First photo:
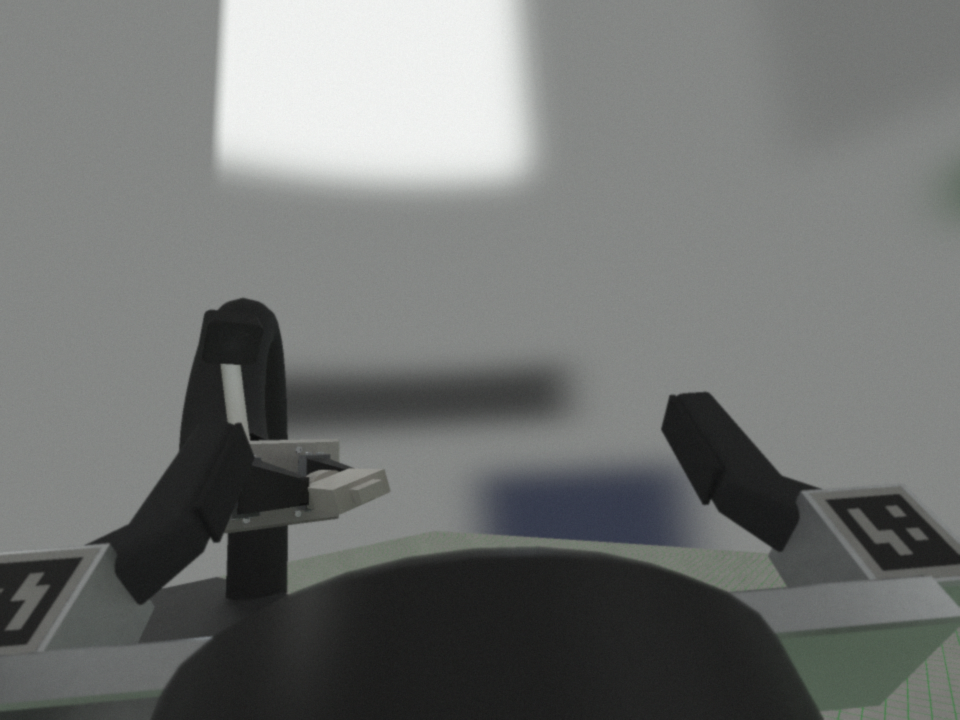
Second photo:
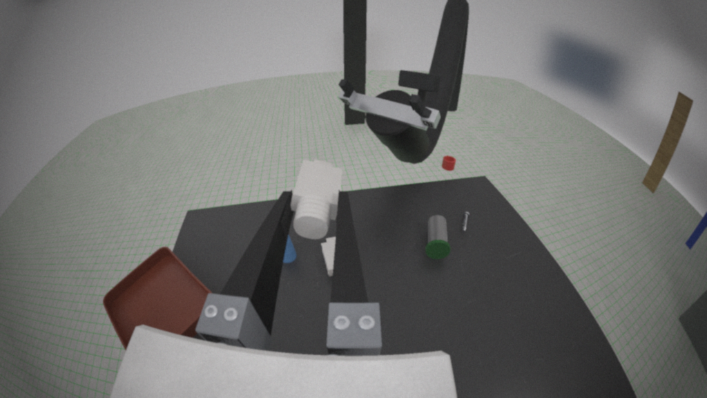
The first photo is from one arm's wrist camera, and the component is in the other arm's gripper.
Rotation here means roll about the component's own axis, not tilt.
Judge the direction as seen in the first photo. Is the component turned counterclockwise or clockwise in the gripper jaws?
Counterclockwise
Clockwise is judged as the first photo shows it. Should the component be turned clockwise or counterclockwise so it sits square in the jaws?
Clockwise
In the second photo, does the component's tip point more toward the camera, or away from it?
Away
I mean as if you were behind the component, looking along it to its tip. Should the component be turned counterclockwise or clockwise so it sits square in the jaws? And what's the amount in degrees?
Counterclockwise, 17°
